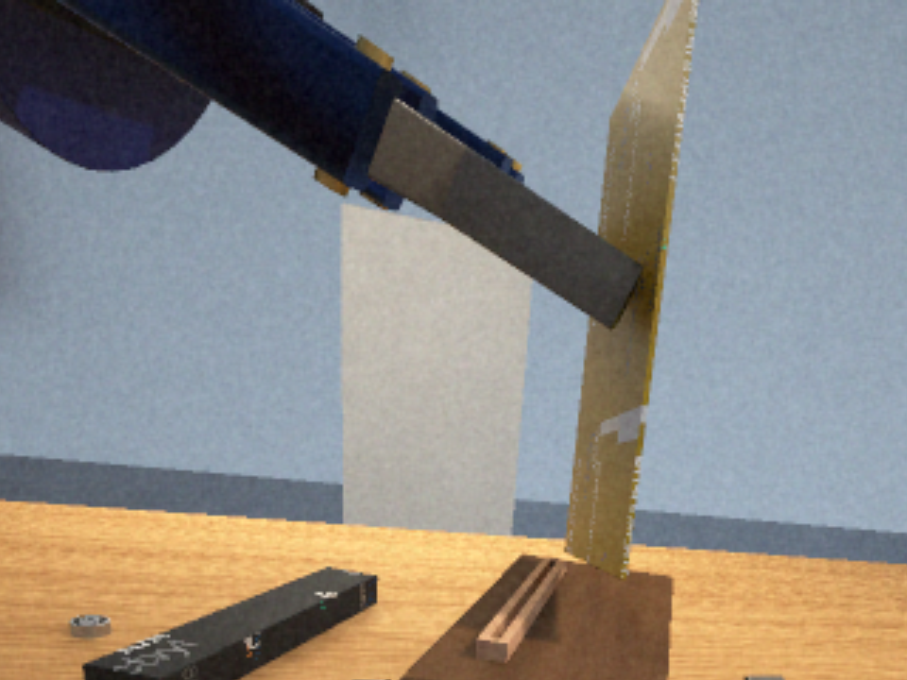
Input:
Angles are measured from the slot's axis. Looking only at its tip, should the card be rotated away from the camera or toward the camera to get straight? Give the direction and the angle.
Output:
Away from the camera, 9°
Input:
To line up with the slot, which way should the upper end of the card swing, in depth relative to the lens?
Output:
Toward the lens
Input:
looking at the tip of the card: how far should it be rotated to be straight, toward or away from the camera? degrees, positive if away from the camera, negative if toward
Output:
+9°
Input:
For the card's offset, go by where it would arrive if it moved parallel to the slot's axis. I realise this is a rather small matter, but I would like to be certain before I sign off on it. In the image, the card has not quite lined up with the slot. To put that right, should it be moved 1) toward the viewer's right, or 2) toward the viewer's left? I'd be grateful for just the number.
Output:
2
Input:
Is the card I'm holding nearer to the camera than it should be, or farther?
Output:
It's farther than it should be.
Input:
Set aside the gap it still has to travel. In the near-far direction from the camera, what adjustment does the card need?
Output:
Move it nearer the camera.
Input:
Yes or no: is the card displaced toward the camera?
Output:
No
